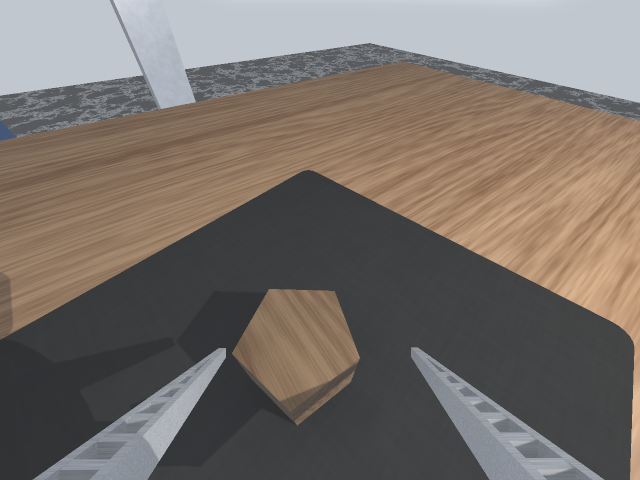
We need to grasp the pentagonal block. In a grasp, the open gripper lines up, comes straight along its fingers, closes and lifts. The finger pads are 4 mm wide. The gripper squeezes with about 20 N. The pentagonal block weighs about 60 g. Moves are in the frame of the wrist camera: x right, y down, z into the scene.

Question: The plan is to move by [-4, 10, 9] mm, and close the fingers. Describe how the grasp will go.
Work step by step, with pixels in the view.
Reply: Open fingertips: [224, 364] and [396, 363]
Their height above the table: 29 mm
Way in: clear.
The fingers overlap it by 23 mm from their tips.
Width at the pads: 59 mm
Once gripped, the pads press on it head-on.
Weight: about 60 g
Center of mass: [300, 350]
The pads can hold that.
Answer: It's held firmly, and lifts cleanly.
